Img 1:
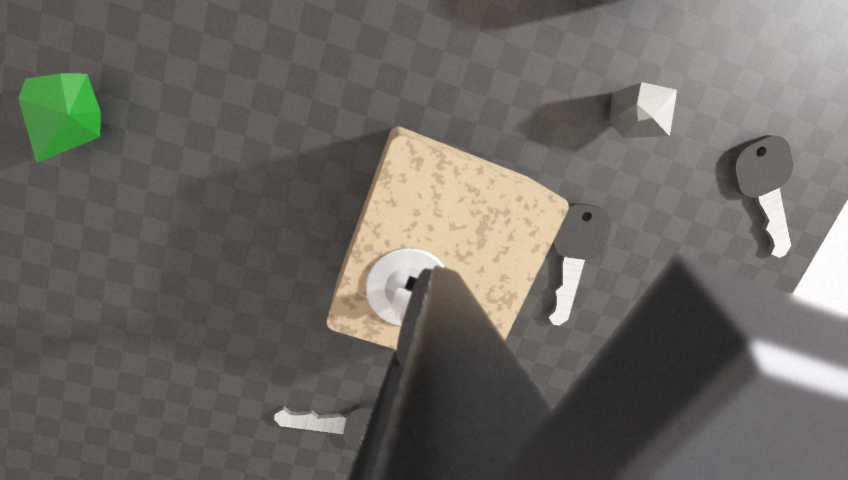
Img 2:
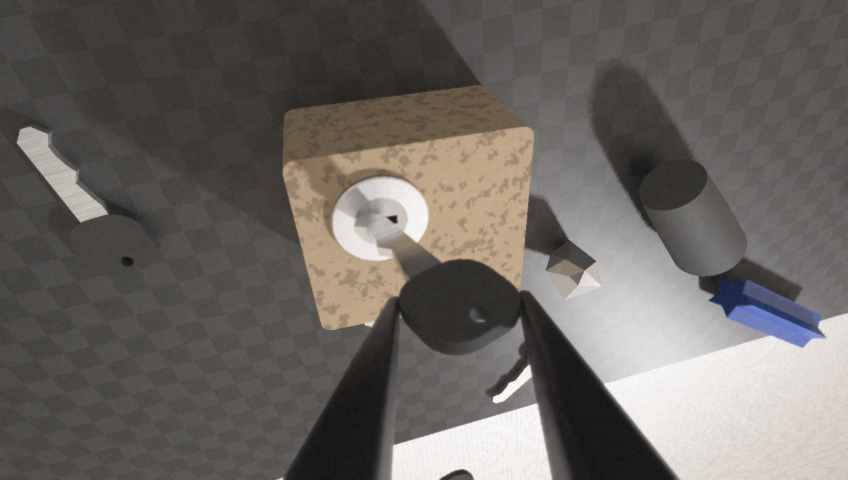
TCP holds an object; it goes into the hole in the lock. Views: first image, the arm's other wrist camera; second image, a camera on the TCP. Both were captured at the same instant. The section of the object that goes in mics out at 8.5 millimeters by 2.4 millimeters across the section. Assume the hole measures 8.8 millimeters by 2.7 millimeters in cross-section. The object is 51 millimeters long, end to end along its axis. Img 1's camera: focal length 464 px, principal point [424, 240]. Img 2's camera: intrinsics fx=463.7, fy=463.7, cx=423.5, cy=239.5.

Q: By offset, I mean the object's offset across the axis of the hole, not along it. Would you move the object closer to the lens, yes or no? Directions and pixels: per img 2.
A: No

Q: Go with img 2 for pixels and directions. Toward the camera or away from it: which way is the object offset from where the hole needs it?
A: Toward

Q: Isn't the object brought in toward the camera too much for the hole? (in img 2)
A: Yes

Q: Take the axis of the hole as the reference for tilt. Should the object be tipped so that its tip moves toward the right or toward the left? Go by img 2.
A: Its tip should move toward the right.

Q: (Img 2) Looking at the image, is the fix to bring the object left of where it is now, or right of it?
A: The fix is to bring it right.

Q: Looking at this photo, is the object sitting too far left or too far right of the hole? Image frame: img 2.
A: It's sitting too far left.
